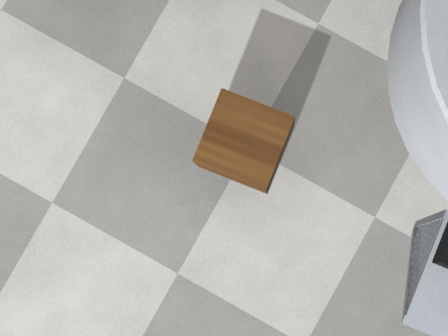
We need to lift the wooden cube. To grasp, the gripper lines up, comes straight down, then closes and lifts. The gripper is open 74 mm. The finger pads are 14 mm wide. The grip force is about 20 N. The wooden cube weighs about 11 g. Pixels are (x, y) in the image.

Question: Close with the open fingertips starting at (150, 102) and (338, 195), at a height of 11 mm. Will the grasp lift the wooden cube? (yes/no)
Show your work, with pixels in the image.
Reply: Way in: clear.
The fingers overlap it by 16 mm from their tips.
Width at the pads: 27 mm
Once gripped, the pads press on it head-on.
Weight: about 11 g
Center of mass: (245, 143), 2 mm horizontally from the middle of where it's gripped
The pads can hold that.
Answer: yes
